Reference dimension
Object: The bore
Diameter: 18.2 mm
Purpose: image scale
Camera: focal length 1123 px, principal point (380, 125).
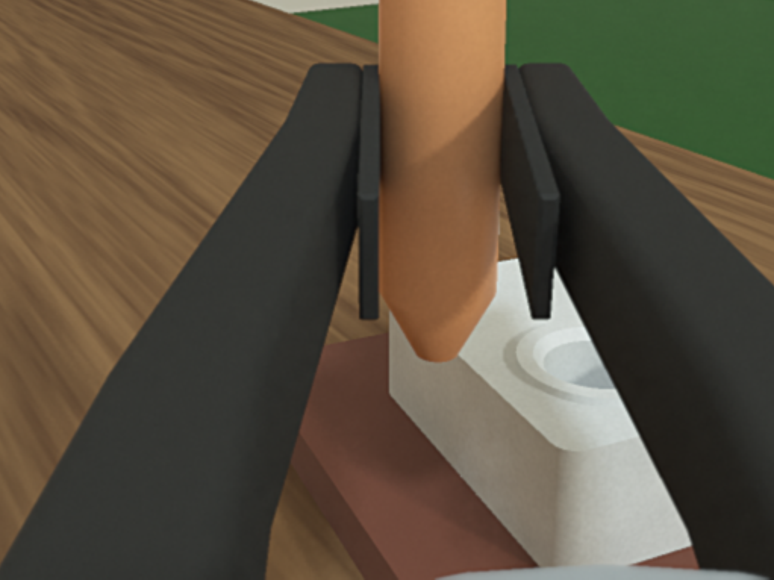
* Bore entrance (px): (598, 356)
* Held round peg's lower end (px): (436, 352)
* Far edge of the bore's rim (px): (596, 331)
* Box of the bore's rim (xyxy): [544, 331, 654, 383]
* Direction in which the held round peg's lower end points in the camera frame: [0.00, 0.96, 0.28]
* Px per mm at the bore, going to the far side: 2.9
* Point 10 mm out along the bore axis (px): (602, 301)
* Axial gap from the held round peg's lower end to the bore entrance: 13 mm
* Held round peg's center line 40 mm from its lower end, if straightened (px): (440, 83)
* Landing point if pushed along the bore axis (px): (435, 428)
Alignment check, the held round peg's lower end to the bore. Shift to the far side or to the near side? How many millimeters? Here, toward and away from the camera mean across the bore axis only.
Far side, 26 mm
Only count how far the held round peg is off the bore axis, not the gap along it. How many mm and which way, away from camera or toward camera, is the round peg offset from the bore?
26 mm toward the camera.
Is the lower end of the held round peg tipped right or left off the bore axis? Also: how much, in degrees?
0°
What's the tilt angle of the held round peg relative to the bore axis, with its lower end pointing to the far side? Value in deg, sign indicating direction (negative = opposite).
0
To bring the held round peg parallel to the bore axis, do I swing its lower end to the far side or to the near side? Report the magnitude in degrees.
0°
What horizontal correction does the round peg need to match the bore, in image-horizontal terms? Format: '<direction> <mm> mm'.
right 25 mm
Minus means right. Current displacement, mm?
25 mm
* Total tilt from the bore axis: 0°
